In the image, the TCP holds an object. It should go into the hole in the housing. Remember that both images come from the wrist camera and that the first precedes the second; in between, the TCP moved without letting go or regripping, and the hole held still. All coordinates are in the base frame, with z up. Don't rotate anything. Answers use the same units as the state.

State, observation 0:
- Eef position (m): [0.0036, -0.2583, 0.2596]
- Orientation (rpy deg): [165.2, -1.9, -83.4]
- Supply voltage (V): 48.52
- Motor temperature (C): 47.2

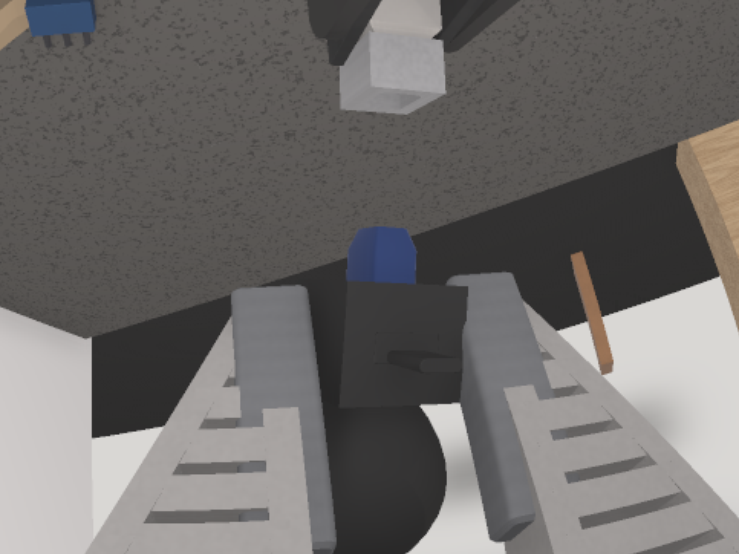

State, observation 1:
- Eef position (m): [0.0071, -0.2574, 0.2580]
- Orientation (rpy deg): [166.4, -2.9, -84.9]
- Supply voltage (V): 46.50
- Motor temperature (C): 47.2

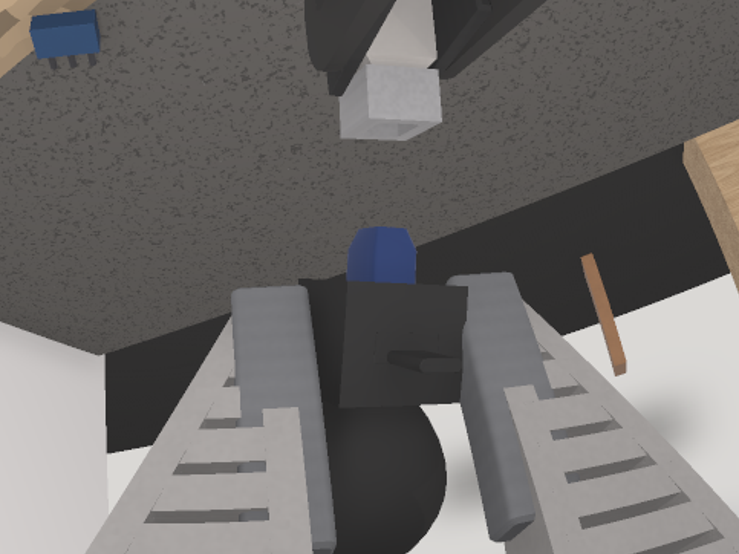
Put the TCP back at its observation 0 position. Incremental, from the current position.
[-0.0035, -0.0009, 0.0016]

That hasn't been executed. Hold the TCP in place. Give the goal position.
[0.0071, -0.2574, 0.2580]
